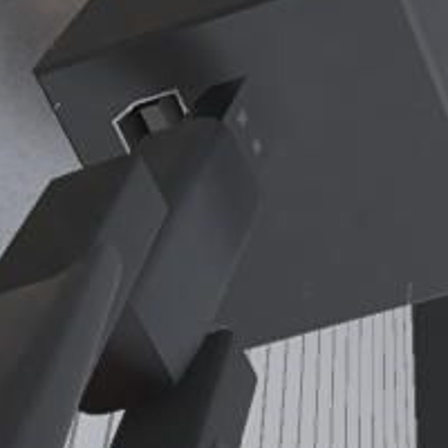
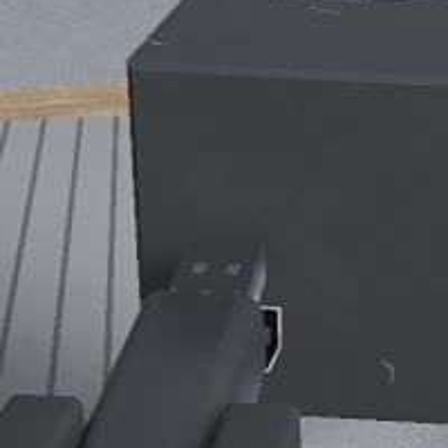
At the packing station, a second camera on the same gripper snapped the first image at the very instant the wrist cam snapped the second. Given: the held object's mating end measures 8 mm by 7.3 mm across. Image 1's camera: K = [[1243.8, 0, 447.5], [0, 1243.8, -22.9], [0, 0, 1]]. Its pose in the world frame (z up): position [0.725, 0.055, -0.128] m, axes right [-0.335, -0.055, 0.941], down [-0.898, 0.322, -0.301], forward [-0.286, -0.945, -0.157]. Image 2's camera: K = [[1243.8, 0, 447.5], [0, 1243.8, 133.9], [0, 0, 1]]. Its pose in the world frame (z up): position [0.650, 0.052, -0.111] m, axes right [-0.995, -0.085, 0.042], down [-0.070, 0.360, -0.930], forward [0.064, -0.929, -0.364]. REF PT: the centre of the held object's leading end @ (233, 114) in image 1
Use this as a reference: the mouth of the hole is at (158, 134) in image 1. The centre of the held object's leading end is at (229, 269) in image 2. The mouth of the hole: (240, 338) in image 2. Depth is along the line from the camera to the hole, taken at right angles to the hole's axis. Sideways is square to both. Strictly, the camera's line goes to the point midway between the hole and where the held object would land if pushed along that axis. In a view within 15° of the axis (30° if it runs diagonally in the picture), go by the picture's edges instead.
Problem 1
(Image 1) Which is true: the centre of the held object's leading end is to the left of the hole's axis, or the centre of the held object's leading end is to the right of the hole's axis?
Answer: right
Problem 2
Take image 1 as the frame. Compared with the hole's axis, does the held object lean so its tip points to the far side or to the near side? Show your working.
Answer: If it were straight, the held object would be seen about 30° from end-on
It's seen about 33° from end-on
Its rear end leans 33 - 30 = 3° to the far side, so its tip points to the near side
Answer: near side
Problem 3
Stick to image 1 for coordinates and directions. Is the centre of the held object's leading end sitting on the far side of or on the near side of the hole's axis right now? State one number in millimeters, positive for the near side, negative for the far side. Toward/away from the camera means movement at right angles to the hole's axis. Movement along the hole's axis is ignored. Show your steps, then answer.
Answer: Image 1: tip at (233, 114), hole at (158, 134)
Image 2: tip at (229, 269), hole at (240, 338)
Let g be the gap along the axis, d the offset away from image 1's camera, and s the offset to the right in image 1
s ≈ 6.4 mm
In image 1 it looks -5.4 mm out along the axis: 0.53 g + 0.85 d - 0.04 s = -5.4
In image 2 it looks -3.8 mm across the axis (right is positive): 0.89 d + 0.46 s = -3.8
Solving: g = 2.4 mm, d = -7.6 mm
Answer: 7.6
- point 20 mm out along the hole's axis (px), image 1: (106, 233)
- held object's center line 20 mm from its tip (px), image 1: (175, 218)
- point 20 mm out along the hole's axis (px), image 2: (201, 442)
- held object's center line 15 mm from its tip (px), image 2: (199, 351)
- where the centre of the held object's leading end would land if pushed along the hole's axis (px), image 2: (233, 259)
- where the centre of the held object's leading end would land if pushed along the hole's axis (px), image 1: (237, 104)
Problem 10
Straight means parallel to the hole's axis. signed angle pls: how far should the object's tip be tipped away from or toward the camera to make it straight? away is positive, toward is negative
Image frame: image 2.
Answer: +4°
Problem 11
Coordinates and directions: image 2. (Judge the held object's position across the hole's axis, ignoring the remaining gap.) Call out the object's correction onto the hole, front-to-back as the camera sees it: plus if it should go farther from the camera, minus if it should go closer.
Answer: +9.1 mm
